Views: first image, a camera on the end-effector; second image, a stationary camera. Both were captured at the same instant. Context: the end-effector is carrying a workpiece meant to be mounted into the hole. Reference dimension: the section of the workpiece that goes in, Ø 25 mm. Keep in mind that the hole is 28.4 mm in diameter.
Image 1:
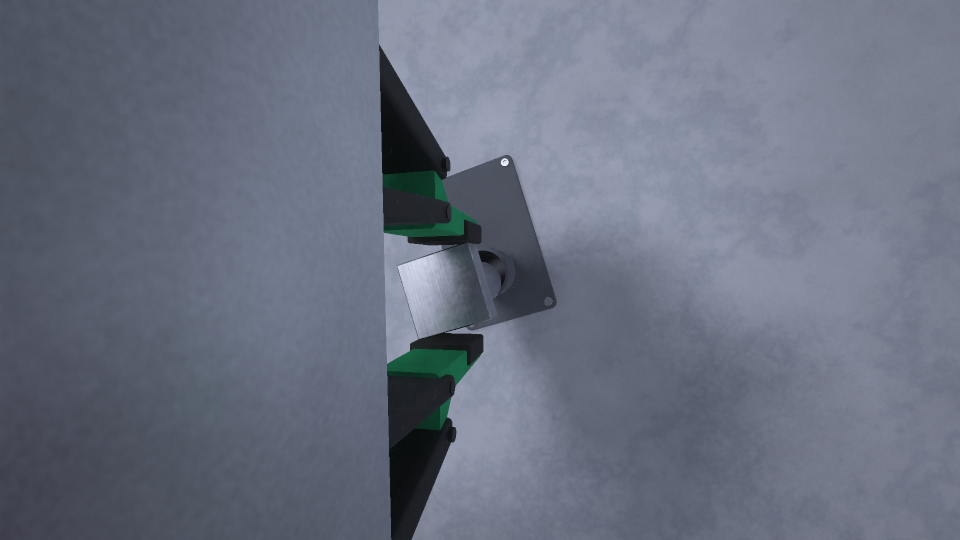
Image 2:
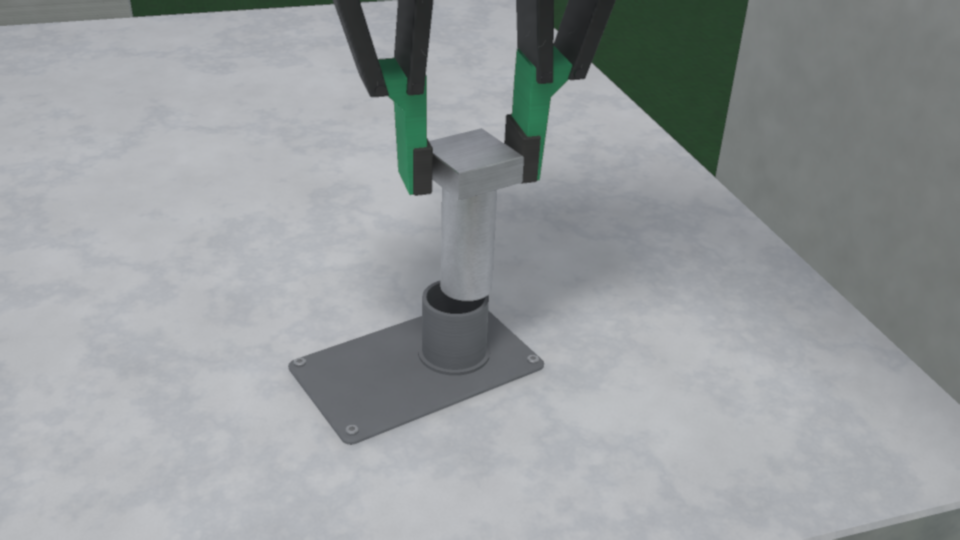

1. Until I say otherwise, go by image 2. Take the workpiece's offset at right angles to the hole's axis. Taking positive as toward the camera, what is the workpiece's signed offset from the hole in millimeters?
-1 mm
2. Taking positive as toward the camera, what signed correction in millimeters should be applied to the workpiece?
+1 mm
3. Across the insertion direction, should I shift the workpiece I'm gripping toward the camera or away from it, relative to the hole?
I should shift it toward the camera.
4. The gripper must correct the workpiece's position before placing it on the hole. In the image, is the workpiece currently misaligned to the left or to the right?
To the right
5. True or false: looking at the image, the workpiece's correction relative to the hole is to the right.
False
